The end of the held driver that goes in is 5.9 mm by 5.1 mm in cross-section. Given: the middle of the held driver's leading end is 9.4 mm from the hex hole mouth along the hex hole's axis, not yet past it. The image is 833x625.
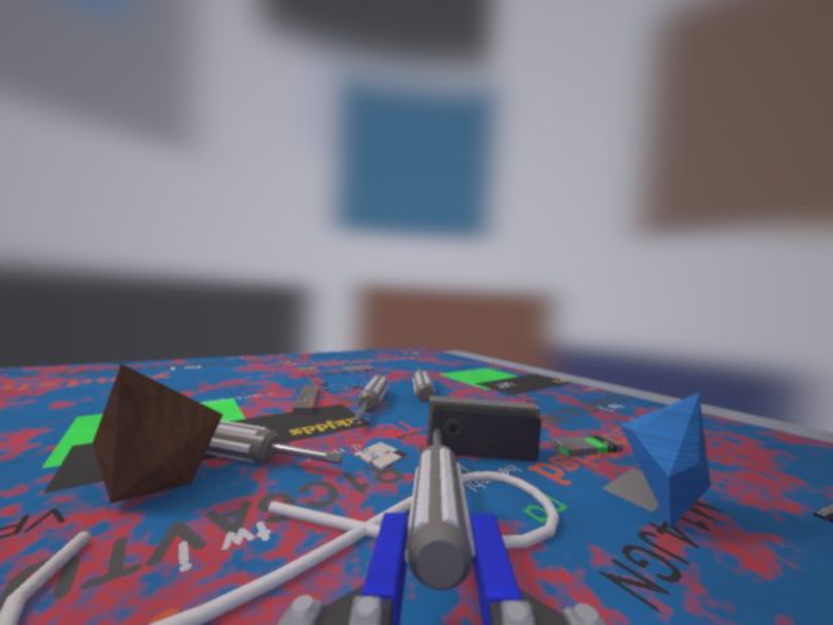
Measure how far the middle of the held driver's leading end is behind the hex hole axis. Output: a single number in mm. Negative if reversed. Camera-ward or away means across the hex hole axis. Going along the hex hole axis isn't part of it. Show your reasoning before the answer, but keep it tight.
Leading end at (437, 432), hex hole at (453, 428)
Gap along the axis ≈ 9.4 mm
Pushed straight in, it lands at (437, 427)
Its miss has a component of 2.3 px toward the viewer
Scale that way ≈ 1.38 px/mm
Offset = 2.3 / 1.38 = 1.7 mm
Answer: -1.7
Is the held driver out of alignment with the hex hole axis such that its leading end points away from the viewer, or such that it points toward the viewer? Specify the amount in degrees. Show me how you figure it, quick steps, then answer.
Leading end at (437, 432)
50 mm back along its center line: (437, 462)
If it were straight, that would be at (438, 470)
The difference has a component of 7.5 px toward the viewer
At about 1.84 px/mm, that's 7.5 / 1.84 = 4.1 mm
Its rear end leans asin(4.1 / 50) = 5° that way, so its leading end points away from the viewer
Answer: Away, 5°
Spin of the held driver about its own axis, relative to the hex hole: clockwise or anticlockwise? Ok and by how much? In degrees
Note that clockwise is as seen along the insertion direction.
Can't tell exactly from this view: somewhere between 4° clockwise and 34° anticlockwise. I'd look again from closer, or from another side.
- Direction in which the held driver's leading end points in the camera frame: [0.06, 0.03, 1.00]
